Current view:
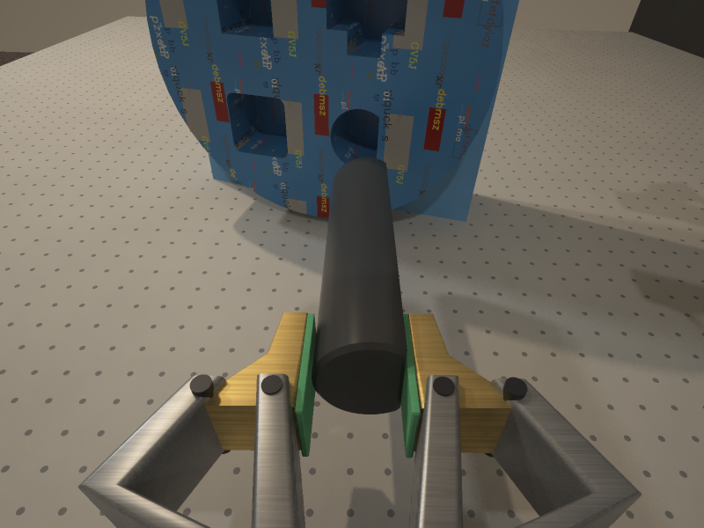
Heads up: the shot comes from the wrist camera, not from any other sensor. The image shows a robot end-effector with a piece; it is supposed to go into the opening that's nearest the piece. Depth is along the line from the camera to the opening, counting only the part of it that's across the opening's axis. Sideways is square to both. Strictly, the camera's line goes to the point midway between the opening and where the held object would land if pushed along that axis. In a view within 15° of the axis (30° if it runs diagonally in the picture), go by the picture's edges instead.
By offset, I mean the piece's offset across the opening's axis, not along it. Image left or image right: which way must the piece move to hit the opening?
Image left

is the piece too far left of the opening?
no

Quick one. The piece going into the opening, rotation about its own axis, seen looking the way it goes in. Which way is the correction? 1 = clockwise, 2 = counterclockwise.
1

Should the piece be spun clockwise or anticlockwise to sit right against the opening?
clockwise

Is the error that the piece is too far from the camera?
Yes

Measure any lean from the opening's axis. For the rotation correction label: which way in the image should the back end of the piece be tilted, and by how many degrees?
Left, 13°

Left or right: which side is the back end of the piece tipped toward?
Right

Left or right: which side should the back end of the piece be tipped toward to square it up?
Left
